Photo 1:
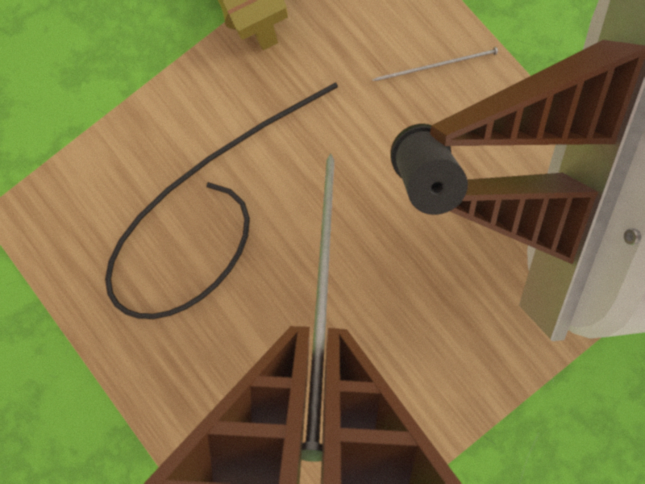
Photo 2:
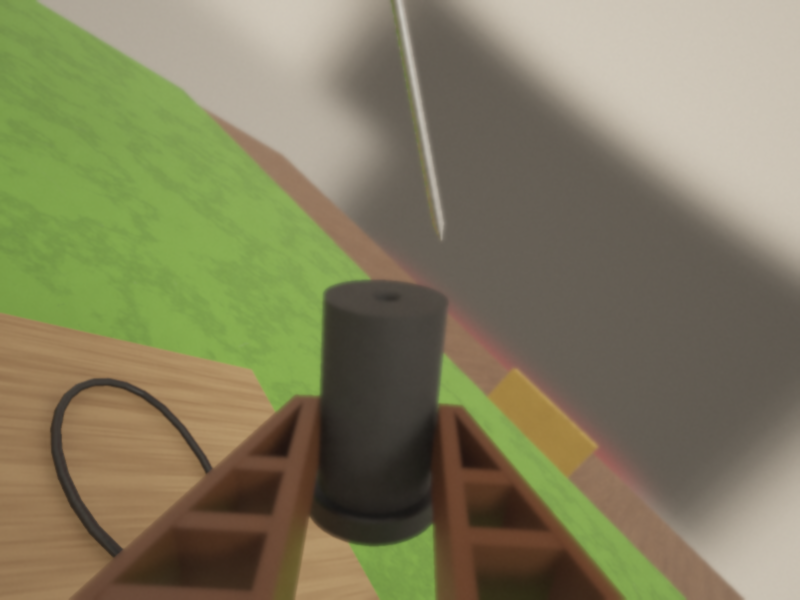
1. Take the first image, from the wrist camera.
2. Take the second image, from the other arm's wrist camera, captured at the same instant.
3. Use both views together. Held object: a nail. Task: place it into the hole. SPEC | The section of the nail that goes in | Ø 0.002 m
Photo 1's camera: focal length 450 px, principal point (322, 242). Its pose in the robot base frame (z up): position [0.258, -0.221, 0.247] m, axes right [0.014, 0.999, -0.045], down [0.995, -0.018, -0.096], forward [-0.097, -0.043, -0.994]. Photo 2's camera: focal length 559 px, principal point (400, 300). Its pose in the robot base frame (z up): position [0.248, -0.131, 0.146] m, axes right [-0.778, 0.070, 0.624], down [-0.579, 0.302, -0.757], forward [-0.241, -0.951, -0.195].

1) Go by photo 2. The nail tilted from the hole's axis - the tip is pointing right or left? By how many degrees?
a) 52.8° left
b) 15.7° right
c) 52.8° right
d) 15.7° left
b
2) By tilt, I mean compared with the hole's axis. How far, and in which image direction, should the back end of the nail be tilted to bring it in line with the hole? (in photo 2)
15.7° to the right
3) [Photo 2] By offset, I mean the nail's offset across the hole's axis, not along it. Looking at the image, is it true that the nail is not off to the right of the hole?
No
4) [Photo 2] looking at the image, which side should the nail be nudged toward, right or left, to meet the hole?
left
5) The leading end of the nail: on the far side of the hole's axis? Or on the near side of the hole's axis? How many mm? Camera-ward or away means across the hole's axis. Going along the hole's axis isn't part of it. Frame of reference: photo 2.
Far side, 28.2 mm
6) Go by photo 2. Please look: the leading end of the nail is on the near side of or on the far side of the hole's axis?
Far side
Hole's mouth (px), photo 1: (437, 188)
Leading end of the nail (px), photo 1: (330, 153)
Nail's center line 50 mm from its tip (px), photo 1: (320, 323)
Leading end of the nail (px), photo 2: (441, 240)
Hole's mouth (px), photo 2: (386, 296)
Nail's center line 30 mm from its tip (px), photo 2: (406, 52)
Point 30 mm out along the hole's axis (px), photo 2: (404, 27)
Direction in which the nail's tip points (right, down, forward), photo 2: [0.20, 0.94, 0.28]
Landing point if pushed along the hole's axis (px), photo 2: (440, 252)
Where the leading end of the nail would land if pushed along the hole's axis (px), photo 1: (330, 151)
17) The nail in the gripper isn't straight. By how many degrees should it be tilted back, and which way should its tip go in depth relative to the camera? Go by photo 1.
14.5°, tip away from the camera
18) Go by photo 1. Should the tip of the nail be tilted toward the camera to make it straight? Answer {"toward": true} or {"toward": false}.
{"toward": false}
